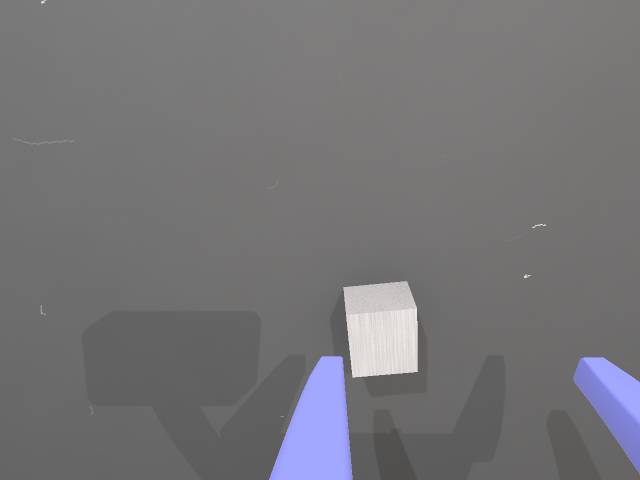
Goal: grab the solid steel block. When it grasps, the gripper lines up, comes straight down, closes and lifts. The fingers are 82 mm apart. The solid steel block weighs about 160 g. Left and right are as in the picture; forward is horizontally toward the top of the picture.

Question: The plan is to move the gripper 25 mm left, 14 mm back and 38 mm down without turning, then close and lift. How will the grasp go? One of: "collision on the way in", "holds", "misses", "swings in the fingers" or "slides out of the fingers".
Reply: holds

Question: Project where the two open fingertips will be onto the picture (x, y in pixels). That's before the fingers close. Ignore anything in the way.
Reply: (281, 330) and (463, 330)

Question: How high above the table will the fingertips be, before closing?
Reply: 10 mm

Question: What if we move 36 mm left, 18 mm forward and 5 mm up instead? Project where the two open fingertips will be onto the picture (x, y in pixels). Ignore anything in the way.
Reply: (230, 336) and (486, 337)

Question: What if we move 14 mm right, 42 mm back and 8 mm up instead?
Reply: (376, 467) and (593, 467)

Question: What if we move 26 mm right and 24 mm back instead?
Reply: (409, 415) and (628, 416)

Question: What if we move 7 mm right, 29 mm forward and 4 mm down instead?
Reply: (364, 292) and (614, 293)

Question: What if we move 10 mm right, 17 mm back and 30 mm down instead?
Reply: (361, 347) and (549, 348)

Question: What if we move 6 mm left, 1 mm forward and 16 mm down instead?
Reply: (325, 336) and (539, 337)

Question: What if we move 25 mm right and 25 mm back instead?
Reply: (406, 417) and (624, 418)
